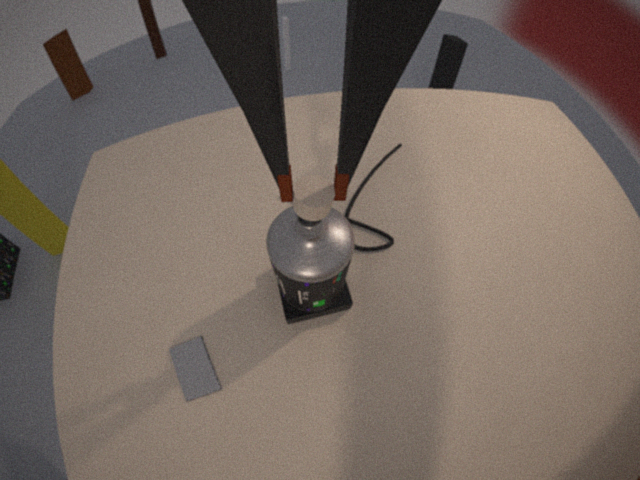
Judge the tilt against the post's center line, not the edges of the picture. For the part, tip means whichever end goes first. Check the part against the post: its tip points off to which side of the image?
Left
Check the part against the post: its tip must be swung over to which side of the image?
Right
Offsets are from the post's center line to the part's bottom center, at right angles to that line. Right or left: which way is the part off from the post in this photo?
It's off to the right.
